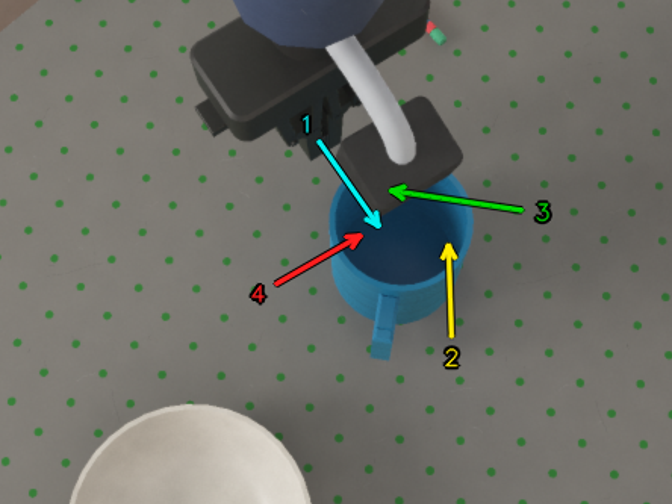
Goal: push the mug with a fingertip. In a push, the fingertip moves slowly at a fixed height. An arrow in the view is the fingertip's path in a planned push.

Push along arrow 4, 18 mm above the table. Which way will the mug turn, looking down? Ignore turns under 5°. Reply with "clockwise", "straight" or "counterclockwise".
clockwise
